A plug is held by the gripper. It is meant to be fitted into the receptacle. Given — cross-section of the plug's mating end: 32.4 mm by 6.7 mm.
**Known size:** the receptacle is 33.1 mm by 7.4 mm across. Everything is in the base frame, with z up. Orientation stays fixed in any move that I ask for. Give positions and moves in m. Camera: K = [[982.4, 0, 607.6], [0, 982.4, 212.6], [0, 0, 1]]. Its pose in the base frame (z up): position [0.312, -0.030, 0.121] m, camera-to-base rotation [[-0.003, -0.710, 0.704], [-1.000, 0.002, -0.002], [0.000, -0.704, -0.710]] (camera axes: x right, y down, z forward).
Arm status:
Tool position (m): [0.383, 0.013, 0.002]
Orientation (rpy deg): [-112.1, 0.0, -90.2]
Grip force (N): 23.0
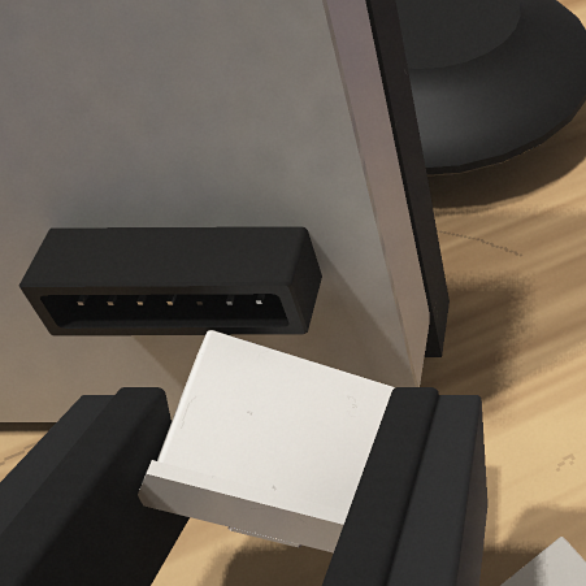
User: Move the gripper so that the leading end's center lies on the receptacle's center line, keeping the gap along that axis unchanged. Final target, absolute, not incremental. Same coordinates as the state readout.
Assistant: [0.383, 0.031, 0.015]
